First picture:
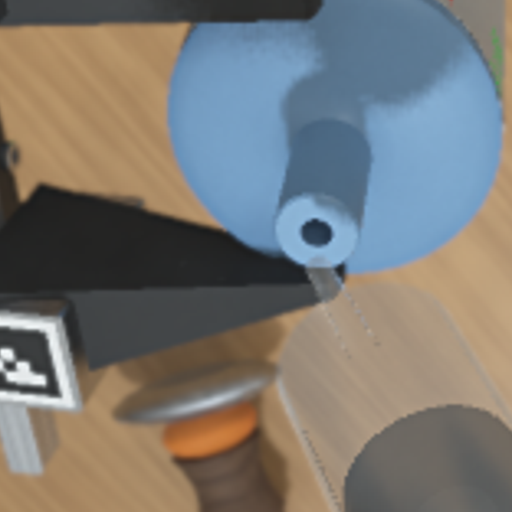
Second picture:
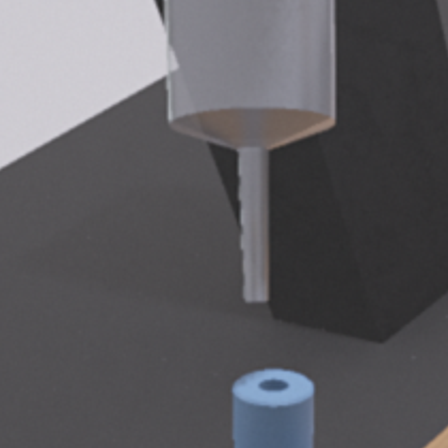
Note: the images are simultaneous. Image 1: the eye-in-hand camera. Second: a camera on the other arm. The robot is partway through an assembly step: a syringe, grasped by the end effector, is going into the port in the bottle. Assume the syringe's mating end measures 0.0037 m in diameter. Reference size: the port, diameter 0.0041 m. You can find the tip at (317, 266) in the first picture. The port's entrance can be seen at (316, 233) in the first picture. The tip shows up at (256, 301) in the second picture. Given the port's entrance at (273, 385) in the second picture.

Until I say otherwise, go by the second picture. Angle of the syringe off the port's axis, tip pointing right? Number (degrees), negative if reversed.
1

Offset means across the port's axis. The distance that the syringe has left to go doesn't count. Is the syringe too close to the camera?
No.

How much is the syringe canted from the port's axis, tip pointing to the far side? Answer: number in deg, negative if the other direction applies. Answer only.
-21

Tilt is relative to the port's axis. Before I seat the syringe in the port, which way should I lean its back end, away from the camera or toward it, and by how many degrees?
Toward the camera, by 21 degrees.

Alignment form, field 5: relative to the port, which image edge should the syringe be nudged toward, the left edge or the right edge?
Right edge
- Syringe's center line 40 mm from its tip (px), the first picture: (422, 462)
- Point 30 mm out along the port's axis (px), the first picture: (289, 375)
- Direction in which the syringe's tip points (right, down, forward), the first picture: [-0.36, -0.61, 0.71]
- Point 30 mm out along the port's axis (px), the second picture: (273, 154)
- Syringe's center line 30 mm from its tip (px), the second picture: (250, 56)
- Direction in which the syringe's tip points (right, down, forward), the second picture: [0.02, 0.99, 0.17]
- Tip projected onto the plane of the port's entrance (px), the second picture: (257, 380)
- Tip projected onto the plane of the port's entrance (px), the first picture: (327, 217)

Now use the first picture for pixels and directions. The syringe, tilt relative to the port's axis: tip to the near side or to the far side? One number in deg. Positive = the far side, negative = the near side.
6

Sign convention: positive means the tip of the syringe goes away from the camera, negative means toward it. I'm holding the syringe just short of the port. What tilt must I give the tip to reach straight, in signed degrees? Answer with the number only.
-6

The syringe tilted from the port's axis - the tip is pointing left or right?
Left

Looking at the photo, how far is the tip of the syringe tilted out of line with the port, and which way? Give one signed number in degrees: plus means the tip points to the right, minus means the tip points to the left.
-20°
